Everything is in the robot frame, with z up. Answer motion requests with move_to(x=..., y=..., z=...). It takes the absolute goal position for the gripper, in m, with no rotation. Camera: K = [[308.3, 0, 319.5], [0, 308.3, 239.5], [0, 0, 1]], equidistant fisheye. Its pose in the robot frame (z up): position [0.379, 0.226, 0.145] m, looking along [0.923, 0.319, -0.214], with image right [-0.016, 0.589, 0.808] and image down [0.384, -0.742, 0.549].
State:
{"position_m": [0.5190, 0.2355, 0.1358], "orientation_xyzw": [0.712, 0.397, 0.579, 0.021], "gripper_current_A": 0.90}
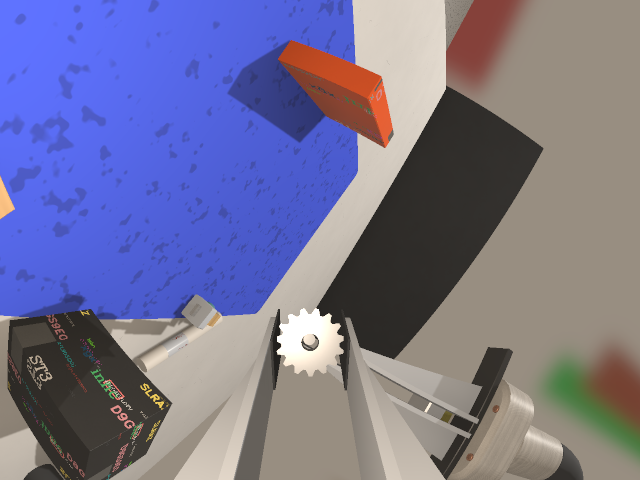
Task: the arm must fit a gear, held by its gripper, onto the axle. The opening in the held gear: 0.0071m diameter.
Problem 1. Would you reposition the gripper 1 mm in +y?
move_to(x=0.5190, y=0.2365, z=0.1358)
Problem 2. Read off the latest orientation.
[0.712, 0.397, 0.579, 0.021]
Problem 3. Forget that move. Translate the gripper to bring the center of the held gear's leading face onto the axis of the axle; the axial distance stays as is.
move_to(x=0.5190, y=0.2361, z=0.1358)
